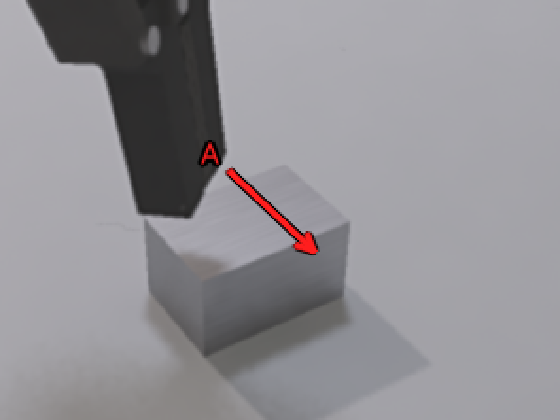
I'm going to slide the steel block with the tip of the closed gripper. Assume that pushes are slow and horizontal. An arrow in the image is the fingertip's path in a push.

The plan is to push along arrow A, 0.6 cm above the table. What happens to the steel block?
It slides, and turns clockwise by about 55° (seen from above).
